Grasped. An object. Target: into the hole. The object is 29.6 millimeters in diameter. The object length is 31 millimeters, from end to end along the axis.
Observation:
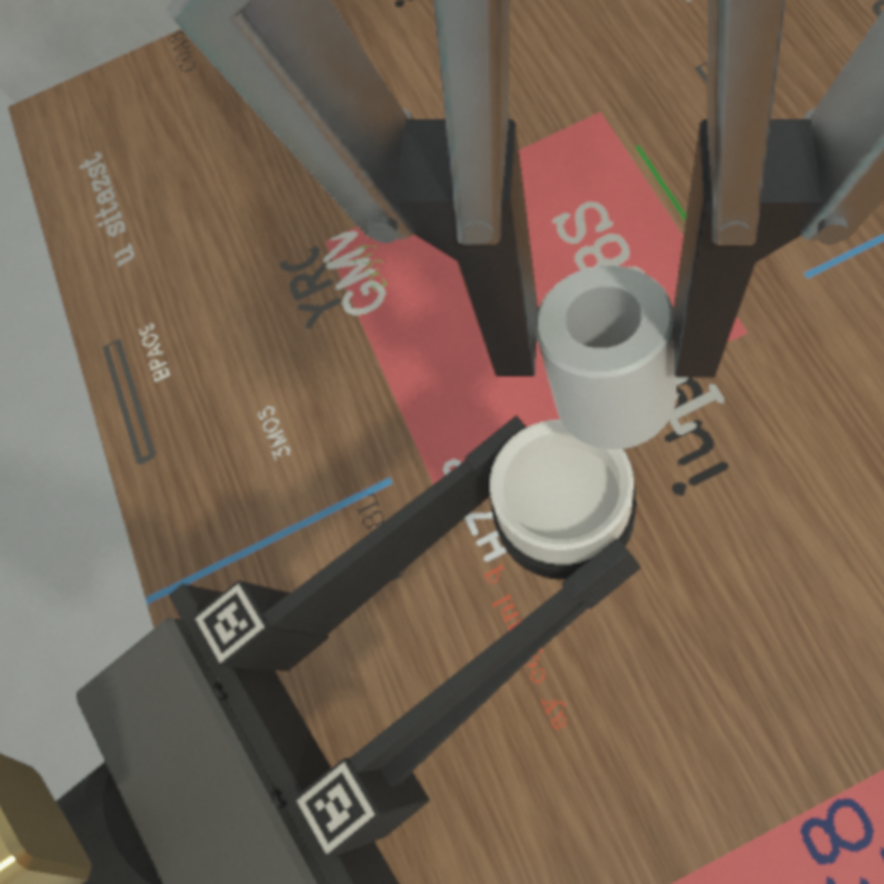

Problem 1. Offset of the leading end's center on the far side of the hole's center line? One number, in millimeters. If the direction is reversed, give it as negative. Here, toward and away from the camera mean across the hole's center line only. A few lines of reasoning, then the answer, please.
Leading end at (615, 396), hole at (561, 481)
Gap along the axis ≈ 18.7 mm
Pushed straight in, it lands at (614, 432)
Its miss has a component of 47.2 px farther from the camera
Scale that way ≈ 3.39 px/mm
Offset = 47.2 / 3.39 = 13.9 mm
Final answer: 13.9

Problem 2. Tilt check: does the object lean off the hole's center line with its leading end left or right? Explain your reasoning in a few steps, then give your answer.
Leading end at (615, 396)
30 mm back along its center line: (603, 319)
If it were straight, that would be at (618, 324)
The difference has a component of 14.1 px left
At about 4.73 px/mm, that's 14.1 / 4.73 = 3.0 mm
Its tail end leans asin(3.0 / 30) = 6° that way, so its leading end points right
Final answer: Right

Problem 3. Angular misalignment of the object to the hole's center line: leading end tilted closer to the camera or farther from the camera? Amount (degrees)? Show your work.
If it were straight, the object would be seen about 31° from end-on
It's seen about 33° from end-on
Its tail end leans 33 - 31 = 2° farther from the camera, so its leading end points closer to the camera
Final answer: 2° closer

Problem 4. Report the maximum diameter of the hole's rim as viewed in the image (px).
118

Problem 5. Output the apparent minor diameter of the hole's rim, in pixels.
107

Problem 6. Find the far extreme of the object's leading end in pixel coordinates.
(613, 348)
